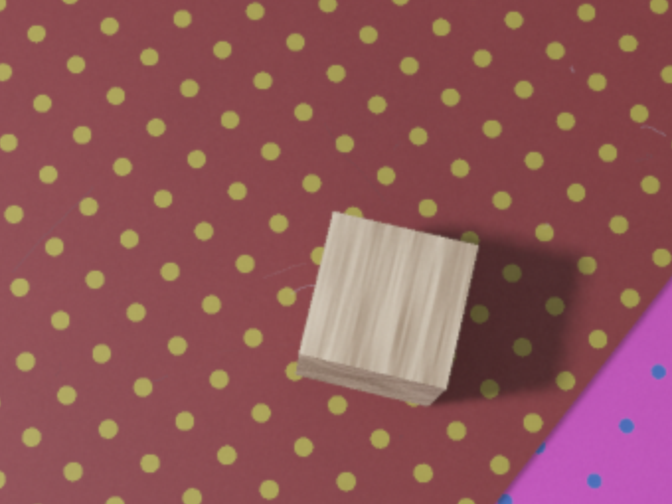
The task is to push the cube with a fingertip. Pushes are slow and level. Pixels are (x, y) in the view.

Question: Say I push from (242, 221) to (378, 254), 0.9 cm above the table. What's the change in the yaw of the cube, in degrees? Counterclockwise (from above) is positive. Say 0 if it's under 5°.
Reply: -37
